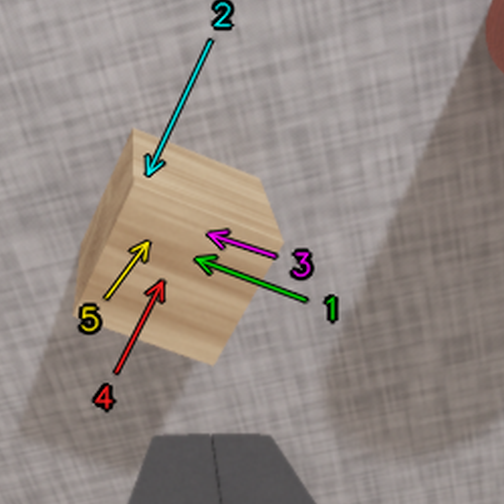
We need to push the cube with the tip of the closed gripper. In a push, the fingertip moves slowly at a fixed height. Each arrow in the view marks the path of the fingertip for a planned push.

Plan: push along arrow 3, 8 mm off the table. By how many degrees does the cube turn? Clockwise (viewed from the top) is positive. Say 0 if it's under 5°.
0
